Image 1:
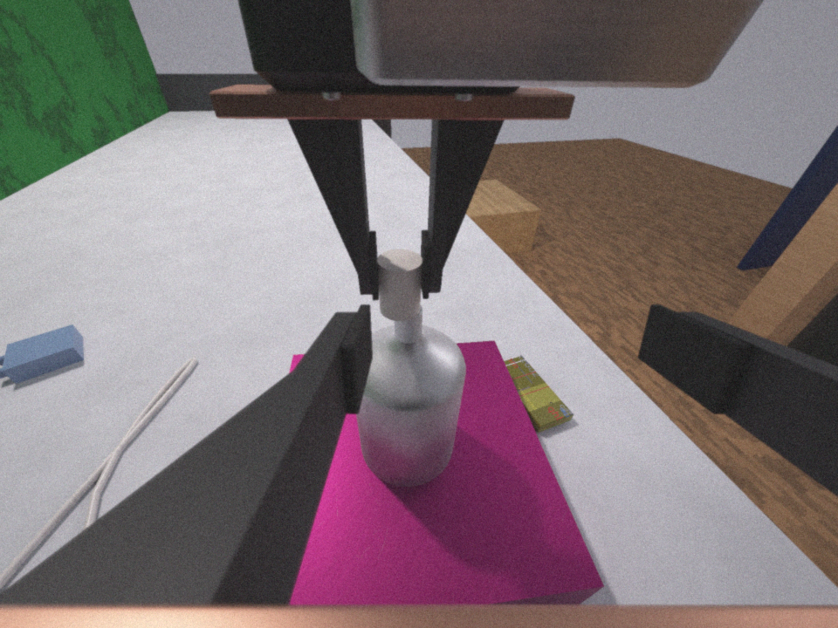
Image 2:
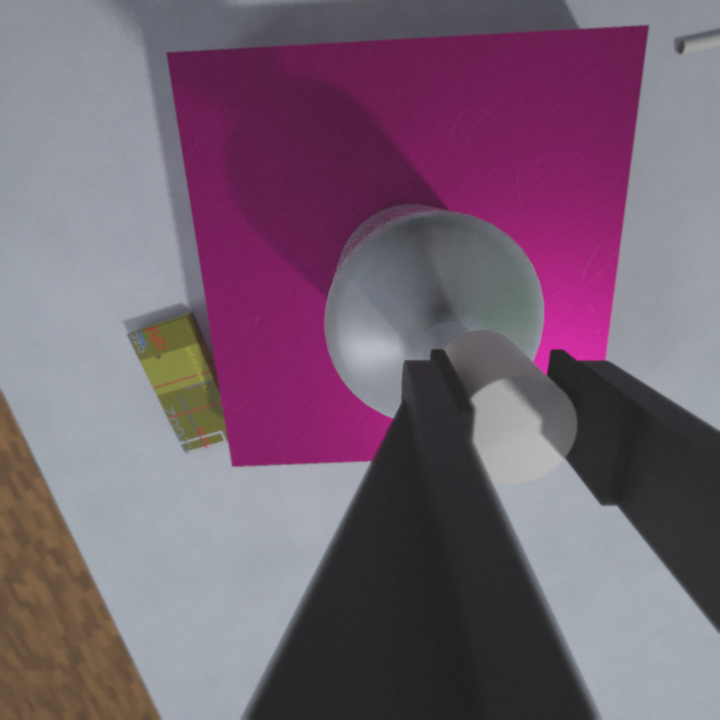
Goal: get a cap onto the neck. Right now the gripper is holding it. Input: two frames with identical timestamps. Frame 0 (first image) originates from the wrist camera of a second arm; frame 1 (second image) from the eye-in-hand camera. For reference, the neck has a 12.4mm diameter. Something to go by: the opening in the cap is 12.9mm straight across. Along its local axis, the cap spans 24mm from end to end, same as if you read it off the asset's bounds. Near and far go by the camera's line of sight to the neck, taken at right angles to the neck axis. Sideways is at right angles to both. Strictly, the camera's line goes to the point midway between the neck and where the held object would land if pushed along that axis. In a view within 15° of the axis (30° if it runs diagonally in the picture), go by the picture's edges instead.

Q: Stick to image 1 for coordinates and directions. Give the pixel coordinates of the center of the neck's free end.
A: [408, 308]
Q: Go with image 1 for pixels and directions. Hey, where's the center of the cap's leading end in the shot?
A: [400, 308]
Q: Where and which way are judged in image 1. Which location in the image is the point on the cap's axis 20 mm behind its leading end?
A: [399, 268]
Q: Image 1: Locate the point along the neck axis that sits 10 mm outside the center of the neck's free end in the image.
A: [408, 289]
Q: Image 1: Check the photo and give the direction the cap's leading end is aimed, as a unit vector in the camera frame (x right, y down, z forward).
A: [-0.02, 0.78, 0.63]
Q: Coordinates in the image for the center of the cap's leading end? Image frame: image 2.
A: [478, 373]
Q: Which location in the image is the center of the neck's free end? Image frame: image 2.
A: [459, 372]
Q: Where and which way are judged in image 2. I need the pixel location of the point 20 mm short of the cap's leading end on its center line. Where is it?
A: [508, 419]
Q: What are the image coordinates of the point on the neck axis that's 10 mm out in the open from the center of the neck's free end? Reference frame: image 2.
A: [470, 393]
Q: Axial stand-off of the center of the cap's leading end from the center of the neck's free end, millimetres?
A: 0 mm
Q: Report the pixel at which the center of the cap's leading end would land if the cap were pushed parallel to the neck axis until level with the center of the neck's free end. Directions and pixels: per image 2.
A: [478, 372]
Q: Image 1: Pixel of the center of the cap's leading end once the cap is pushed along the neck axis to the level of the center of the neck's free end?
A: [400, 309]
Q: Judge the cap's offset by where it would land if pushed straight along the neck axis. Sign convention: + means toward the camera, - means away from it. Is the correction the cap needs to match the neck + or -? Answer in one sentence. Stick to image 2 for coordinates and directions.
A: The correction is +.
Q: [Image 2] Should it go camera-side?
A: Yes.
